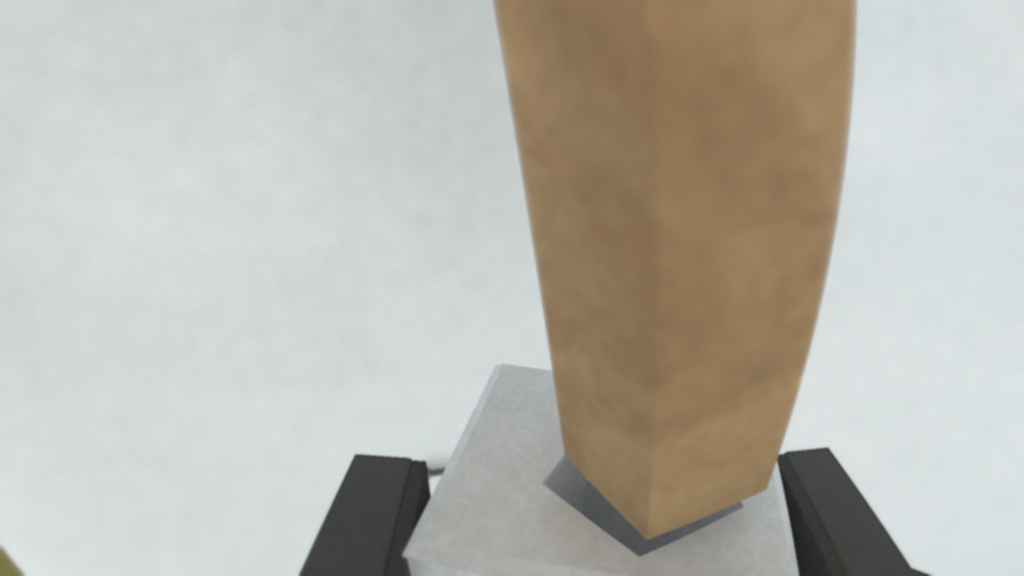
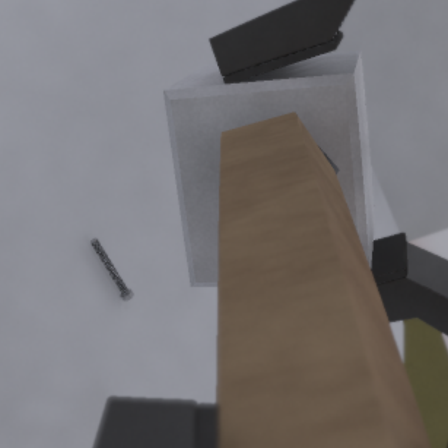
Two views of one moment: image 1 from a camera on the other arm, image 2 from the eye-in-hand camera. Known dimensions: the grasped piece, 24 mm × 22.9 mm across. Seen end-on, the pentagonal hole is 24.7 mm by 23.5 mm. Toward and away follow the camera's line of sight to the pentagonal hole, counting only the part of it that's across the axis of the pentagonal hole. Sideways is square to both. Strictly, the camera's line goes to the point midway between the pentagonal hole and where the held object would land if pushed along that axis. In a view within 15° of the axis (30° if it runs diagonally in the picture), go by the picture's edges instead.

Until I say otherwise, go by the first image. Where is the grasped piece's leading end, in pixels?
(670, 448)
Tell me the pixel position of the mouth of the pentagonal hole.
(645, 474)
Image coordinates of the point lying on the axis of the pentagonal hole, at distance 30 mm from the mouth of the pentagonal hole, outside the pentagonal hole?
(688, 245)
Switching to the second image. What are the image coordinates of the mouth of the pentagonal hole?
(276, 174)
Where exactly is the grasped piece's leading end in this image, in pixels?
(271, 169)
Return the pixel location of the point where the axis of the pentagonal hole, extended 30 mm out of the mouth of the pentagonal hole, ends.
(250, 222)
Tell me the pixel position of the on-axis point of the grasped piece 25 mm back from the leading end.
(280, 223)
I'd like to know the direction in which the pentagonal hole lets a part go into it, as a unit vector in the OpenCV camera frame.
[0.23, -0.23, 0.95]
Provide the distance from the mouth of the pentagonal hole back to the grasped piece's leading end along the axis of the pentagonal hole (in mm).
4.8
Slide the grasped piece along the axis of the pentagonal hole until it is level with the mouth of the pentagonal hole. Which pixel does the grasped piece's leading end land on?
(275, 163)
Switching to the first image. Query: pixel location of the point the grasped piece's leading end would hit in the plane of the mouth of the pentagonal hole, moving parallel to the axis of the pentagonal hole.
(663, 476)
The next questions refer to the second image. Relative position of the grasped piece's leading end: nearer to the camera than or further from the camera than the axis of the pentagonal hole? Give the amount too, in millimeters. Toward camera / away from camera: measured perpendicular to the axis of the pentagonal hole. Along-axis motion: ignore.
1.9 mm nearer
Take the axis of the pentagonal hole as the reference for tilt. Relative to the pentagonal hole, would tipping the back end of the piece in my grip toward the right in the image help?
No
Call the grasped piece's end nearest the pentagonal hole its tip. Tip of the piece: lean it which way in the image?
Right
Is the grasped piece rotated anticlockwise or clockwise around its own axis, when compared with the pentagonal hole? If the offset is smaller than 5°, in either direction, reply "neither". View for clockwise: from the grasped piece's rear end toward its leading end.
Clockwise
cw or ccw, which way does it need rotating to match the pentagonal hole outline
ccw
